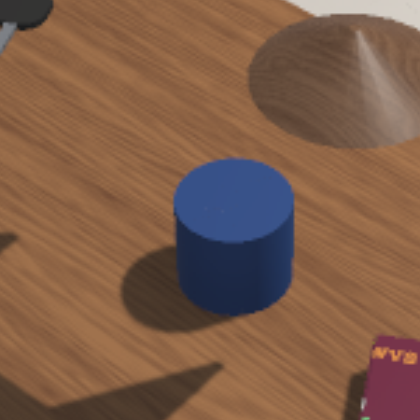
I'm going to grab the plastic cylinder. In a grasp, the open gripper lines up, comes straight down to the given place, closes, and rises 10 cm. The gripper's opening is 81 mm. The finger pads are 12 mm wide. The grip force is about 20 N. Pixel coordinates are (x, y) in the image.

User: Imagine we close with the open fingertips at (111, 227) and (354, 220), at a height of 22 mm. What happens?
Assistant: It's held firmly, and lifts cleanly.
